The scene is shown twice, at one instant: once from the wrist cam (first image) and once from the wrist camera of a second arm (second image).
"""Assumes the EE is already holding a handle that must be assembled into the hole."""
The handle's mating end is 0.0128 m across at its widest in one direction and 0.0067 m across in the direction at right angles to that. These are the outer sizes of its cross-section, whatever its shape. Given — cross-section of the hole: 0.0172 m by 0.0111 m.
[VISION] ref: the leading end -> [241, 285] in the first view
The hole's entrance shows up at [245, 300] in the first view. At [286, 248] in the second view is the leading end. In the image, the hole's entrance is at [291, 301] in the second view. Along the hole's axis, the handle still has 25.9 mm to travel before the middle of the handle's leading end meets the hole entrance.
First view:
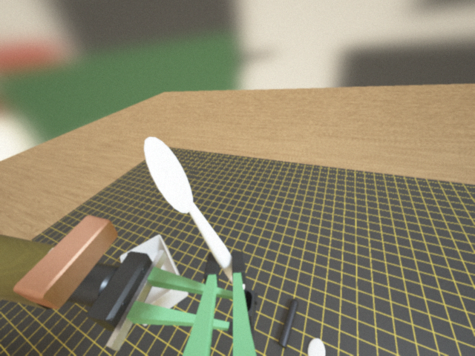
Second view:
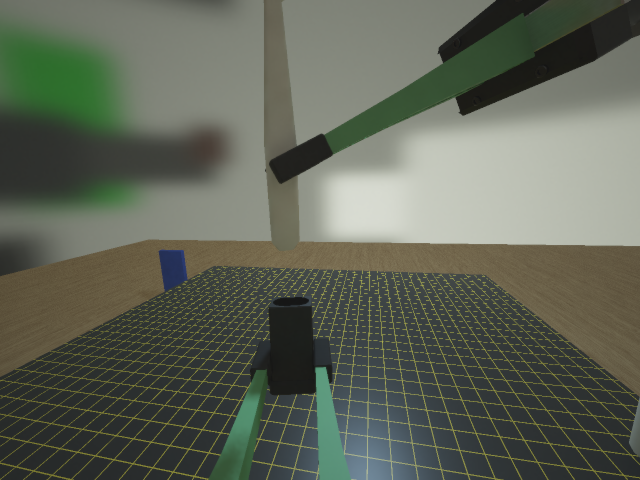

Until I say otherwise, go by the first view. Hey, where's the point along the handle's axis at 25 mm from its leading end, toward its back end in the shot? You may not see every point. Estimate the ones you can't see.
[231, 268]
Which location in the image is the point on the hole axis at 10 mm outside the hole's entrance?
[244, 296]
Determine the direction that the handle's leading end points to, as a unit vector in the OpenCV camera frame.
[0.32, 0.77, 0.54]
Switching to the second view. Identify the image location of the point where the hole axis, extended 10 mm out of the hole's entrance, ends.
[290, 281]
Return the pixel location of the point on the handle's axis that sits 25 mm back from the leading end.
[283, 194]
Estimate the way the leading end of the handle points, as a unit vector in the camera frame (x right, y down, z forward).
[0.00, 0.92, 0.39]
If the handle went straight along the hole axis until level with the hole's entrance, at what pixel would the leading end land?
[288, 303]
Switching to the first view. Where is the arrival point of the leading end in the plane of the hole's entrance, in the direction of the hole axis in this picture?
[243, 299]
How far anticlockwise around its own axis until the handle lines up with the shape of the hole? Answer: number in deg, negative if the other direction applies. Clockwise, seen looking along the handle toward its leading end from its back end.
-14
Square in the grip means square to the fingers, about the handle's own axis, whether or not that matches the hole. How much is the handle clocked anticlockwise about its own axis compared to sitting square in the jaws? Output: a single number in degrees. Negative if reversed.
0
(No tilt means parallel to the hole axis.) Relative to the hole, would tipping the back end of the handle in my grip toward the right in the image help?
Yes
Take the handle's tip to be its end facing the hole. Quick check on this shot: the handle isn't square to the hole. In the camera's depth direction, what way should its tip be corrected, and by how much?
Away from the camera, 3°
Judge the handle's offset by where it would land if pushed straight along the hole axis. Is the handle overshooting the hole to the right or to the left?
left
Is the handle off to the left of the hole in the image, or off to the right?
It's off to the left.
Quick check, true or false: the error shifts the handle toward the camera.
False
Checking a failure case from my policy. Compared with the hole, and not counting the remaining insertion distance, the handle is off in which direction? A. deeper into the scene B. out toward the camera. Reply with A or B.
A
